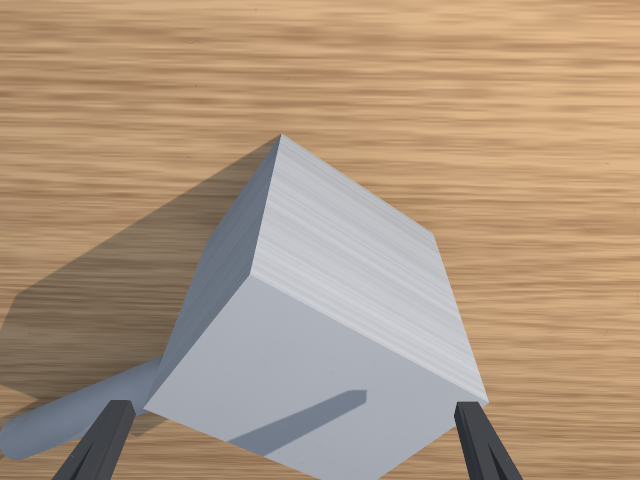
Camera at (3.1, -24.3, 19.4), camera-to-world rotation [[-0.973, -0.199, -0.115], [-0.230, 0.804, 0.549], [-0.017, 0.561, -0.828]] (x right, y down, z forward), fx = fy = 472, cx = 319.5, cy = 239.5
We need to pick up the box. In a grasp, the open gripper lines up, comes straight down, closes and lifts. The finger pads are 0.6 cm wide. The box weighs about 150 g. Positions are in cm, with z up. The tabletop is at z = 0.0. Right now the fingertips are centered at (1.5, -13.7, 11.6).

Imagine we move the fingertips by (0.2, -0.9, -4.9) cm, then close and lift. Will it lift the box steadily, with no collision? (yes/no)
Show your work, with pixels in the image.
Open fingertips: (178, 267) and (429, 266)
Their height above the table: 6.7 cm
Way in: clear.
The fingers overlap it by 3.1 cm from their tips.
They meet a corner or a slope.
That's too steep for friction to hold.
Answer: no
